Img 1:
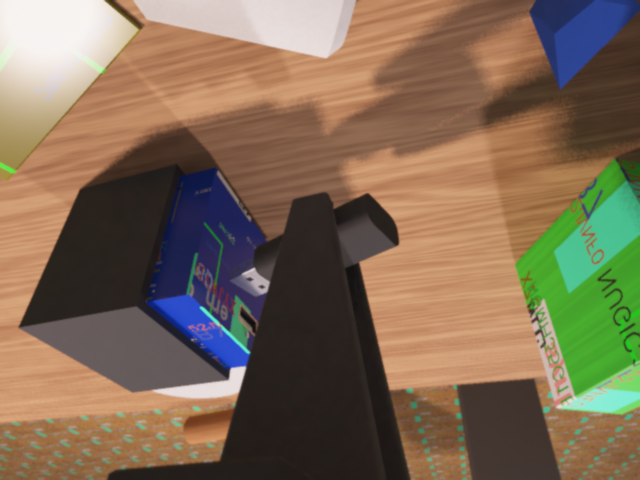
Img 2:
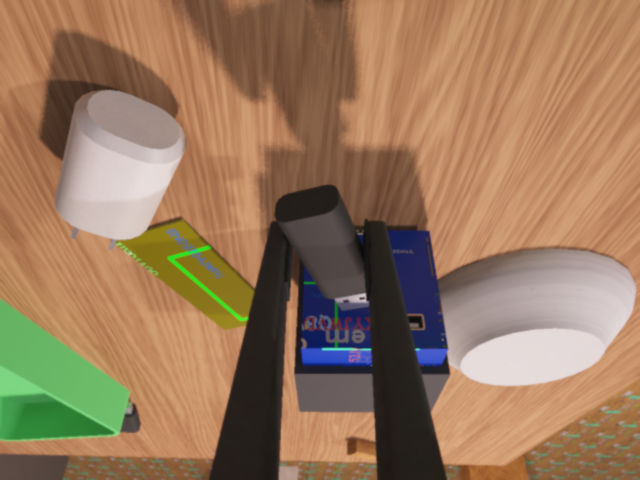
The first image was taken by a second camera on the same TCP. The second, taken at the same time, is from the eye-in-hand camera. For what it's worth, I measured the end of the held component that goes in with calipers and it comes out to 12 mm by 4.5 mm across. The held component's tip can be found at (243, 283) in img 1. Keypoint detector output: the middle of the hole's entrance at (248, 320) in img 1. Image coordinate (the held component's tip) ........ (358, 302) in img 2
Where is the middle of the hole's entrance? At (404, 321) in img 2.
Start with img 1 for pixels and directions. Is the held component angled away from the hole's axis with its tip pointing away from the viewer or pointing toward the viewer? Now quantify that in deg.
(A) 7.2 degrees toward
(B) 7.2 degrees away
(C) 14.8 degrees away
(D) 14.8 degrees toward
C

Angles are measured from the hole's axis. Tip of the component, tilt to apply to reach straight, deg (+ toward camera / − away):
14.8°

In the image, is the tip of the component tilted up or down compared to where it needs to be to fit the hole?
down

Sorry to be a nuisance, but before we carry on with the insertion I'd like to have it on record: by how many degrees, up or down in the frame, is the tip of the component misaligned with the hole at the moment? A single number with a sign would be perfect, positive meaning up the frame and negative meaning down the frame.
-10.5°

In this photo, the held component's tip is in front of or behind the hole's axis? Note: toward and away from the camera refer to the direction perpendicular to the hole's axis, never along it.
In front

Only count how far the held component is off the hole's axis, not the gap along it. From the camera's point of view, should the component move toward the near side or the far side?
Toward the far side.

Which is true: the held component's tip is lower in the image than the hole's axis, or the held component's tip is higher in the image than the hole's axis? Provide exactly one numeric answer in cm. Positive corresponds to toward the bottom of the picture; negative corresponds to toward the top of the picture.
-1.22

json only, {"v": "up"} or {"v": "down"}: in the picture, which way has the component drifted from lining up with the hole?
{"v": "up"}

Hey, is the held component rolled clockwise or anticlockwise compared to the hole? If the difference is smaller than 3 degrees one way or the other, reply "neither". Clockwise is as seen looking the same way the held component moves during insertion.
neither
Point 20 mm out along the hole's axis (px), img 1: (304, 311)
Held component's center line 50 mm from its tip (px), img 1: (381, 220)
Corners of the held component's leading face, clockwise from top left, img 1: (229, 268), (256, 285), (255, 297), (228, 280)
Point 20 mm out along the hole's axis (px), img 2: (412, 290)
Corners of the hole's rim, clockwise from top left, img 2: (385, 315), (421, 315), (423, 328), (386, 328)
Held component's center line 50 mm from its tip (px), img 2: (306, 204)
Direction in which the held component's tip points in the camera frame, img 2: [0.31, 0.59, 0.75]
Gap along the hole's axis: 0.50 cm
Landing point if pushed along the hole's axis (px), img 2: (357, 309)
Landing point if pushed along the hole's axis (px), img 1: (228, 285)
